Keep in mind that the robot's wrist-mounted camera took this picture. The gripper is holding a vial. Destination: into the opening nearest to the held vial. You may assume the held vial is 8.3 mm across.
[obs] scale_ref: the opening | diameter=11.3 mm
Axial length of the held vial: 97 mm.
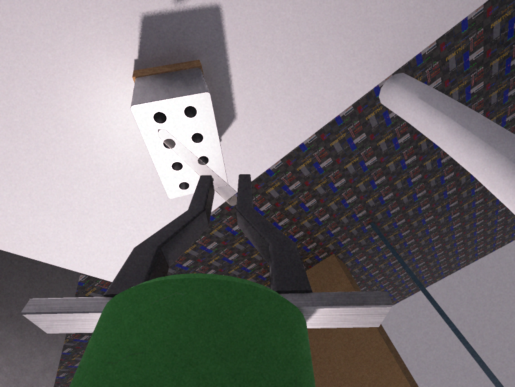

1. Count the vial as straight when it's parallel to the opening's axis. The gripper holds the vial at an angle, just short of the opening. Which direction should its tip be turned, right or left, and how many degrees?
Right, 25 degrees
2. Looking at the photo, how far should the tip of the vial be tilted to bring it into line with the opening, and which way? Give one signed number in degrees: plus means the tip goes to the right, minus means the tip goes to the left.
25°
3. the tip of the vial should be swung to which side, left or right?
right
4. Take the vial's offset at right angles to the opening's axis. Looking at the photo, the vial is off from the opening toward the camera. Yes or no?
Yes
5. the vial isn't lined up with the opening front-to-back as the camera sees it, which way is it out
forward, toward the camera
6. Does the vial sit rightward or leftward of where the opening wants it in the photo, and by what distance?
Leftward, 1.2 mm
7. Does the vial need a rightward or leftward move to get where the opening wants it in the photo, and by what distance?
Rightward, 1.2 mm
